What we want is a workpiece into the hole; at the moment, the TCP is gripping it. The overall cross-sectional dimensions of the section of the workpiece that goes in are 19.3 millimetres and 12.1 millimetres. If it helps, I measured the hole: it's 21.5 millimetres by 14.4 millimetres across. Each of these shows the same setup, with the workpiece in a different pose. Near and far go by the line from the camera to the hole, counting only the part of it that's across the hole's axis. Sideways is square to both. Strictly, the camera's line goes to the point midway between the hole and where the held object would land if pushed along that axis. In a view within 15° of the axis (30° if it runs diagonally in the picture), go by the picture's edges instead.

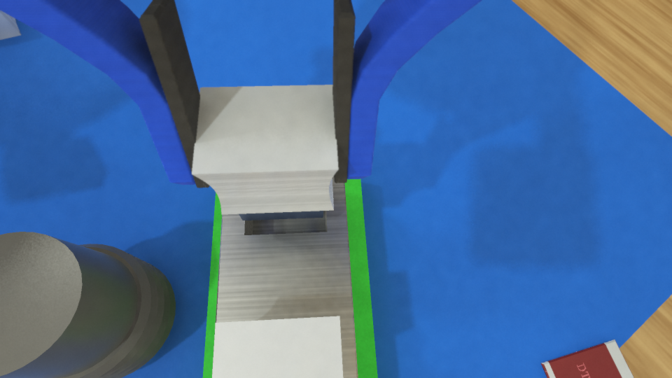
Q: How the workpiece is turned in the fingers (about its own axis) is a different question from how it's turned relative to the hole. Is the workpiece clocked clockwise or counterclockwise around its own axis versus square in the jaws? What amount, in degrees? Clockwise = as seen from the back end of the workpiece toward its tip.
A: 0°
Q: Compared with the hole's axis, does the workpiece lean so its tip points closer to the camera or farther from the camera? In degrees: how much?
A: 0°

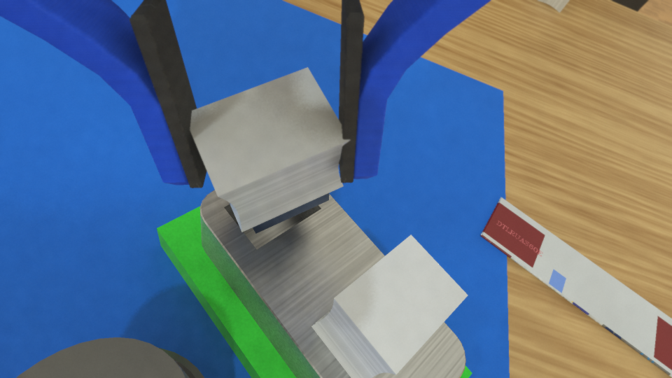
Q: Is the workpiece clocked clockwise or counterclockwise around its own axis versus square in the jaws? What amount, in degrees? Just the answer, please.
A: 24° counterclockwise
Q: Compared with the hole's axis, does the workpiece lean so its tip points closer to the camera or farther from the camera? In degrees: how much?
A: 14° farther

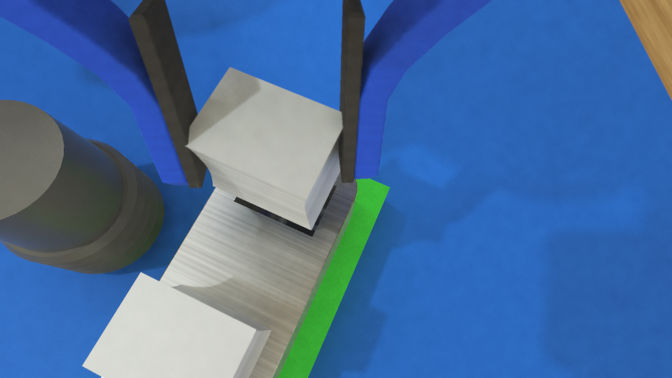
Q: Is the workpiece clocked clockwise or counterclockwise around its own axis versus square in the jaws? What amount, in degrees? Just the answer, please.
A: 27° clockwise
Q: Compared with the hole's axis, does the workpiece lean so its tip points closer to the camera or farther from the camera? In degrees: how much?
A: 0°

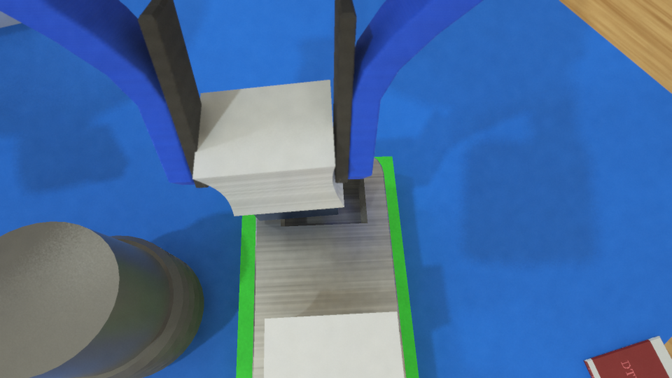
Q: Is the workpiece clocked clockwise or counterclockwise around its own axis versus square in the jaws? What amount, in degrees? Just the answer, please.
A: 0°

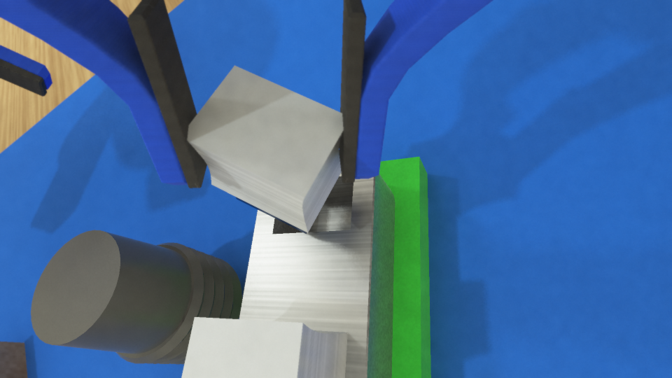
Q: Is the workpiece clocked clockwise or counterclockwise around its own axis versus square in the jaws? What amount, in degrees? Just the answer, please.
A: 30° clockwise
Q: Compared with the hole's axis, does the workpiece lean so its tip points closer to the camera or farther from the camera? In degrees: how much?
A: 22° farther

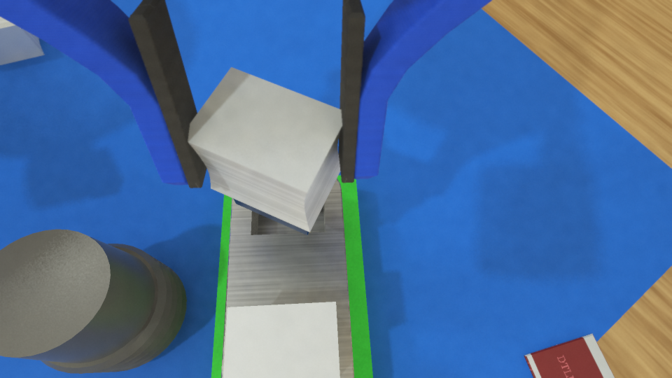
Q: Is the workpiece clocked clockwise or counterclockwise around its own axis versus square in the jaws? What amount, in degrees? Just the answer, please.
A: 27° clockwise
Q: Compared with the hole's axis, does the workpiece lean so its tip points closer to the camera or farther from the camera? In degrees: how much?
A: 0°

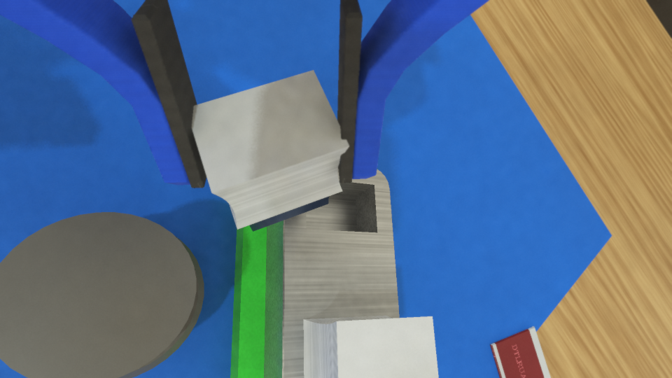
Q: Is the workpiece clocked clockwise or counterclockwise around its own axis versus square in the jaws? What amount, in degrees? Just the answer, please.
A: 19° counterclockwise
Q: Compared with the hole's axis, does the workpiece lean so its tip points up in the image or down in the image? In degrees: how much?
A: 5° down

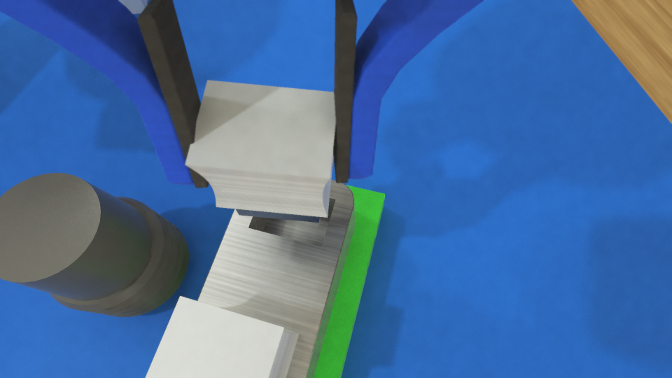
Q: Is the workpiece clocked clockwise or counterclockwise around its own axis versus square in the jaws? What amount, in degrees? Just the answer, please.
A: 8° clockwise
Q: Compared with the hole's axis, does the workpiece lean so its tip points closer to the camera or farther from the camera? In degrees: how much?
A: 4° farther
